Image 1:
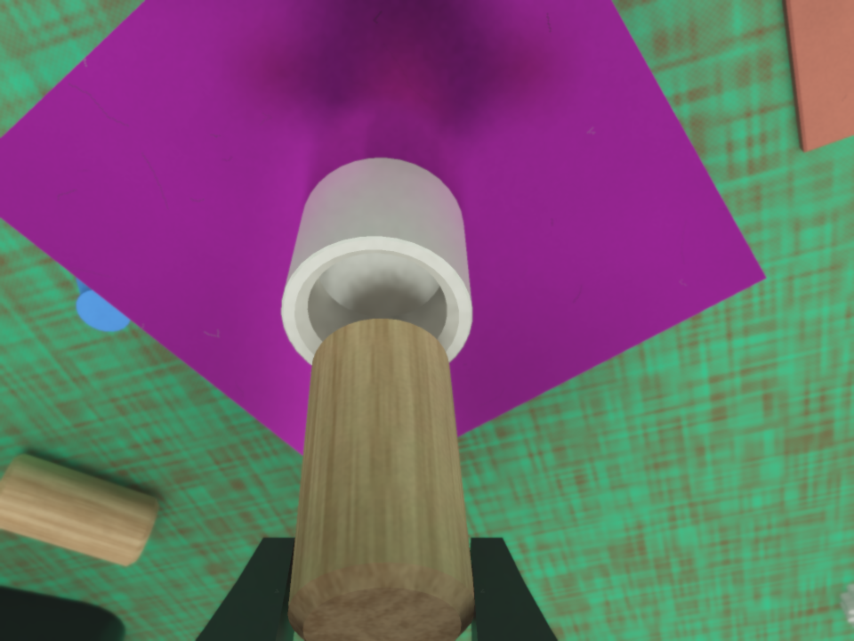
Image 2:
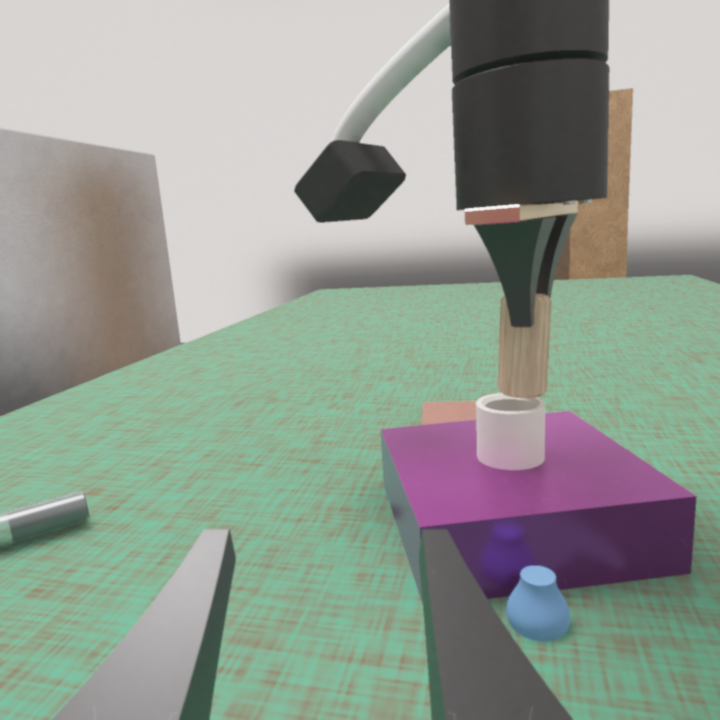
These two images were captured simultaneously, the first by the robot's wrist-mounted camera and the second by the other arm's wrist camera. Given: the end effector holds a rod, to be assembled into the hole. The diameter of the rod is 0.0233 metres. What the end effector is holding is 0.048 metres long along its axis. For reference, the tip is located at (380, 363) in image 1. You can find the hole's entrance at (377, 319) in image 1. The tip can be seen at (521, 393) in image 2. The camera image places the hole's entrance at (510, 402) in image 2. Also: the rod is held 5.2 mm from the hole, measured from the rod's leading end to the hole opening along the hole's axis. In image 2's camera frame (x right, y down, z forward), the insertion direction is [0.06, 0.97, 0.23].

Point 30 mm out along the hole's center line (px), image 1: (368, 450)
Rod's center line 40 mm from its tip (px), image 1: (382, 573)
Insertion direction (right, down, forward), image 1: [-0.01, -0.62, 0.79]
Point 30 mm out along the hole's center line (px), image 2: (509, 342)
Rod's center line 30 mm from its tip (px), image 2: (524, 332)
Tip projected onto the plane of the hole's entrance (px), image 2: (521, 403)
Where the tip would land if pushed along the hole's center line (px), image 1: (381, 343)

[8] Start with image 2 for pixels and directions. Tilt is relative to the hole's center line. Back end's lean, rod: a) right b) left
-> a

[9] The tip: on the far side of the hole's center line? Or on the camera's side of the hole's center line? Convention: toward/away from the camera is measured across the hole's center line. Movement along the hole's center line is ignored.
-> Camera's side

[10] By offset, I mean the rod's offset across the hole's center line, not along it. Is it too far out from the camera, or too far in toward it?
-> Too far in toward the camera, 1.0 mm.

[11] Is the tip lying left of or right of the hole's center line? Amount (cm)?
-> Right, 0.55 cm

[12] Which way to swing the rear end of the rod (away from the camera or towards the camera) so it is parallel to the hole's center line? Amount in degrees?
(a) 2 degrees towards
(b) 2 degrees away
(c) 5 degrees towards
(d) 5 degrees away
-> a

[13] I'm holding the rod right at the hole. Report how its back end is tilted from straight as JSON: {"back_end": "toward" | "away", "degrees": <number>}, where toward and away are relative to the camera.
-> {"back_end": "away", "degrees": 2}
